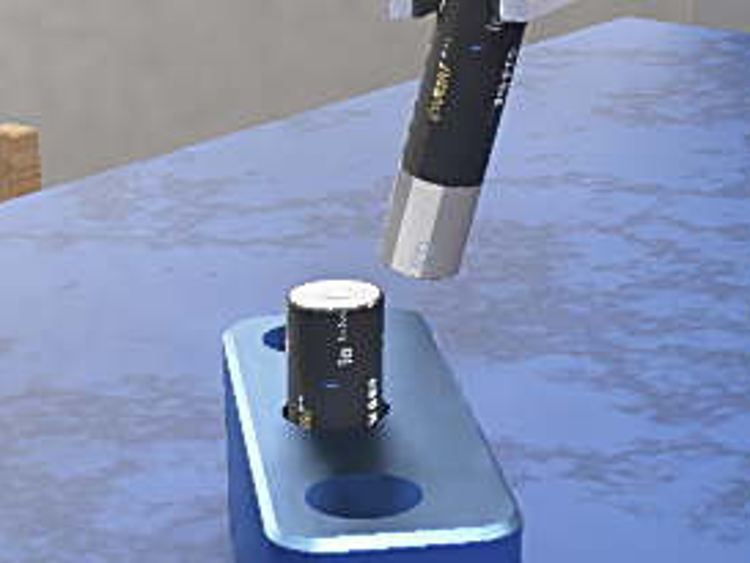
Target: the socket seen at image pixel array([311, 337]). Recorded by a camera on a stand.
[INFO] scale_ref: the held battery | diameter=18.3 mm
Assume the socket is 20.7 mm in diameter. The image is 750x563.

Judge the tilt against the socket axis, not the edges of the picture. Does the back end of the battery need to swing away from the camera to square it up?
Yes
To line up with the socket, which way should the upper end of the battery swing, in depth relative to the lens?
Away from the lens
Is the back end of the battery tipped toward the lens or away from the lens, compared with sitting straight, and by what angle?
Toward the lens, 6°
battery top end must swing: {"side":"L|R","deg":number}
{"side":"L","deg":13}
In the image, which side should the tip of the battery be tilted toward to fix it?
Right
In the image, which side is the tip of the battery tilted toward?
Left
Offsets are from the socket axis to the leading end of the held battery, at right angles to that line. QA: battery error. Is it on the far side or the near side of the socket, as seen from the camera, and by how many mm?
Far side, 37.6 mm
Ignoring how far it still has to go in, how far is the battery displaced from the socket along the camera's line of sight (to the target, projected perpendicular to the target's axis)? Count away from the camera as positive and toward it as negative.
+37.6 mm
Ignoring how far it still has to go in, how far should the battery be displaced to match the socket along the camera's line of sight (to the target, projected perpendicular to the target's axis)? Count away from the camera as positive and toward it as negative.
-37.6 mm
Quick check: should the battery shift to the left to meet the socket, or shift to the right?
It should shift to the left.
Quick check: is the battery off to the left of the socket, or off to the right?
It's off to the right.
